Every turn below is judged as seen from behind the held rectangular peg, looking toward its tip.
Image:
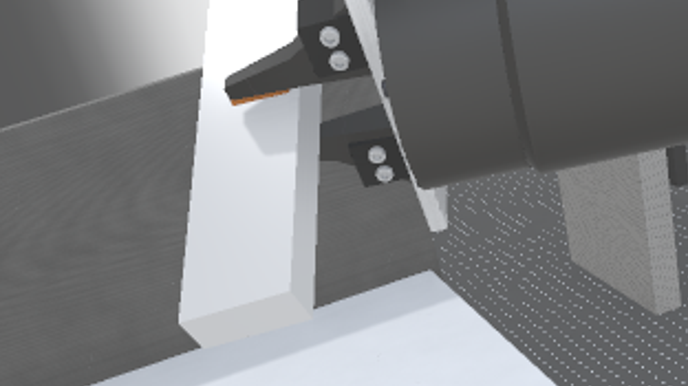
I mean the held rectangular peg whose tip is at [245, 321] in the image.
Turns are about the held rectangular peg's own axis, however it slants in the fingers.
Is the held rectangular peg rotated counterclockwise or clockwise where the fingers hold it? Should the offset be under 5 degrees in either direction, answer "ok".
Clockwise
